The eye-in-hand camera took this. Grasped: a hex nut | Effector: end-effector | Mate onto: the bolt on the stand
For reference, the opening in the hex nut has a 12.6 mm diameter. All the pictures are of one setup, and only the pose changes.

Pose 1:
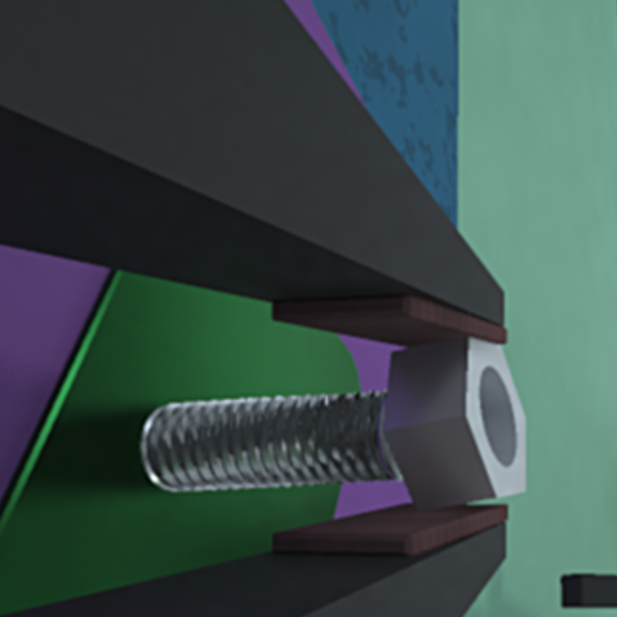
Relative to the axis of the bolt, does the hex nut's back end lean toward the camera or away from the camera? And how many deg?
0°
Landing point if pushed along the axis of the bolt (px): (395, 433)

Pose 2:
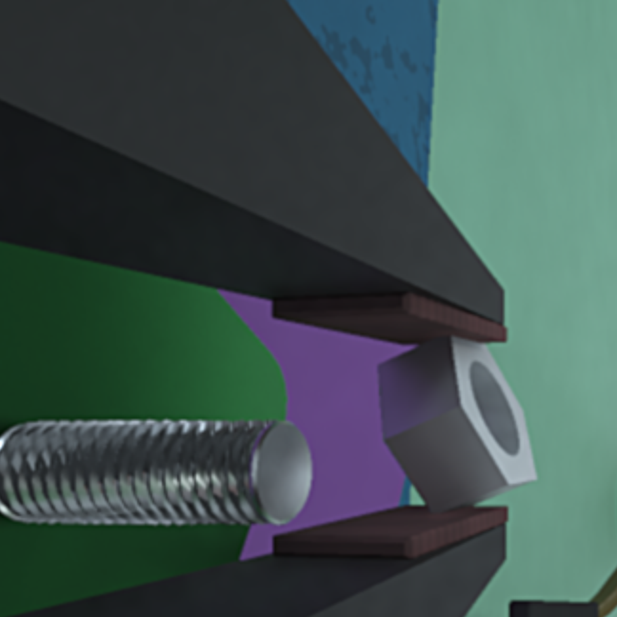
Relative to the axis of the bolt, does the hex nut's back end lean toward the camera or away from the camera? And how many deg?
Toward, 1°
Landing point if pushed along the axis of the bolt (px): (344, 440)

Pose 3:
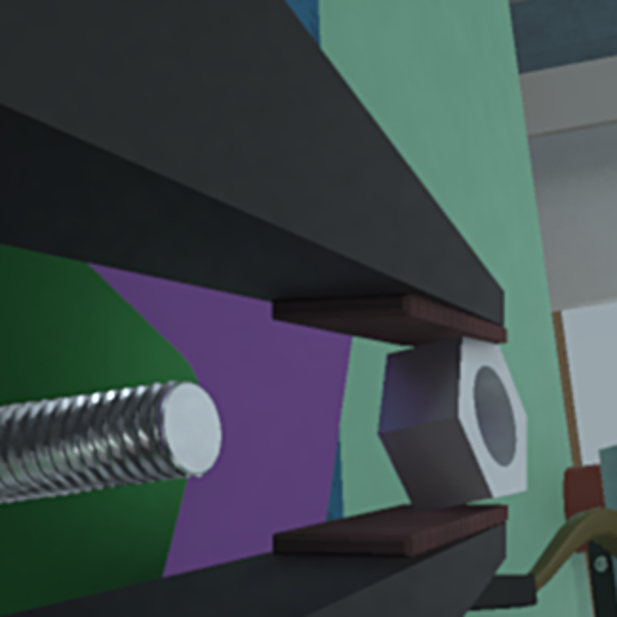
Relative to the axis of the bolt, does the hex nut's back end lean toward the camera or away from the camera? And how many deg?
Toward, 6°
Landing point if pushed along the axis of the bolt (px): (228, 458)

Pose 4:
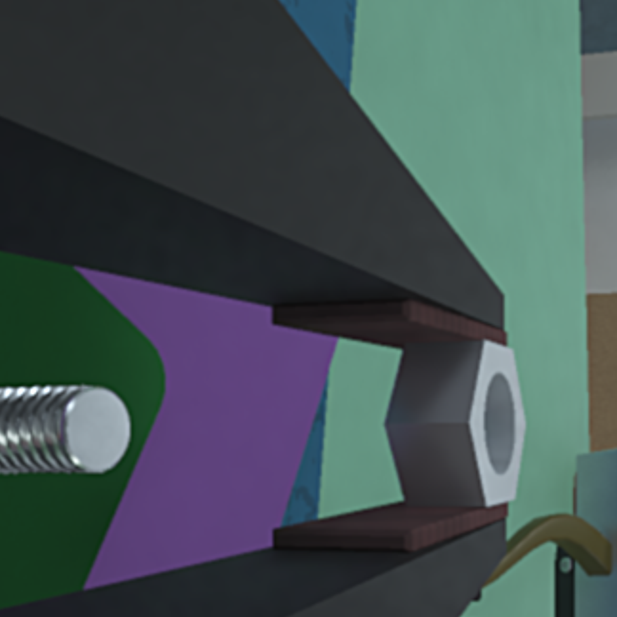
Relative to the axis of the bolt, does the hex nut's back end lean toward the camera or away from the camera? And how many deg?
0°
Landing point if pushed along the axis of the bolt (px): (98, 428)

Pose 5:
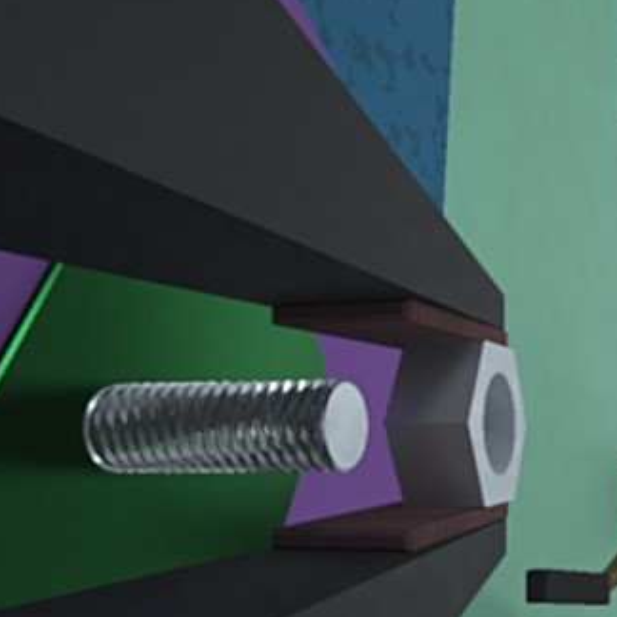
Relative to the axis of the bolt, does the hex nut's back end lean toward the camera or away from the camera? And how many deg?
0°
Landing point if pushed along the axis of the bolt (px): (347, 425)
